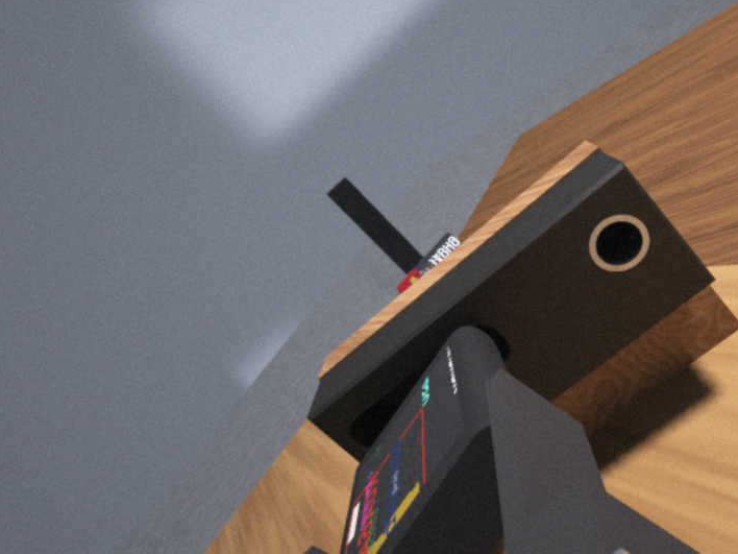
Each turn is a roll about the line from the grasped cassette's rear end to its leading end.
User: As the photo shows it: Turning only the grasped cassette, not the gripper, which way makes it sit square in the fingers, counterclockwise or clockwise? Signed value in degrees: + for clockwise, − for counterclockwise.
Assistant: 4
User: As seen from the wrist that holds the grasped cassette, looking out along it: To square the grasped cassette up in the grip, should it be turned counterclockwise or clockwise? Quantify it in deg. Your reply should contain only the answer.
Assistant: 4 degrees clockwise
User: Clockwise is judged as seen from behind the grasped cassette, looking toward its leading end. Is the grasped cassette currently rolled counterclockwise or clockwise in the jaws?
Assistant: counterclockwise
